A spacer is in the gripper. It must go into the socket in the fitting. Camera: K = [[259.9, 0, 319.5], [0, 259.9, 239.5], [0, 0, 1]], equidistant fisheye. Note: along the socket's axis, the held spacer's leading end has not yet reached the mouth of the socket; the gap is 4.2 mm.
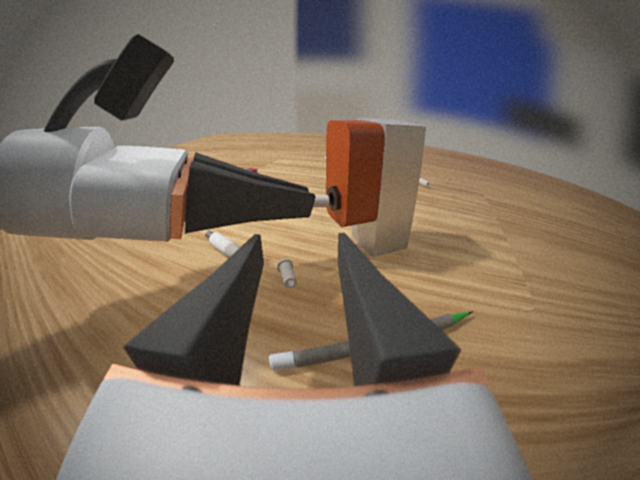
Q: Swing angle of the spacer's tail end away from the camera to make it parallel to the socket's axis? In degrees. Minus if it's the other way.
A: +4

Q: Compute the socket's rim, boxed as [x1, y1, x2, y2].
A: [328, 191, 334, 206]

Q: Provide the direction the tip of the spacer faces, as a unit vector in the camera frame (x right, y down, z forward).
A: [0.91, -0.06, 0.40]

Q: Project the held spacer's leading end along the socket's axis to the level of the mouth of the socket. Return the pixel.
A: (331, 200)

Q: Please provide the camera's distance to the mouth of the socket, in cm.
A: 18.8 cm

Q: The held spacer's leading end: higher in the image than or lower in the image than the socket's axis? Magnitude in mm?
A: lower, 1.0 mm

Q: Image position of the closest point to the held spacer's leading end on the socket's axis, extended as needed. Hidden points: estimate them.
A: (326, 199)

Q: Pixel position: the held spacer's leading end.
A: (326, 201)

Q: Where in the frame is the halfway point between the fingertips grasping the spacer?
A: (309, 201)
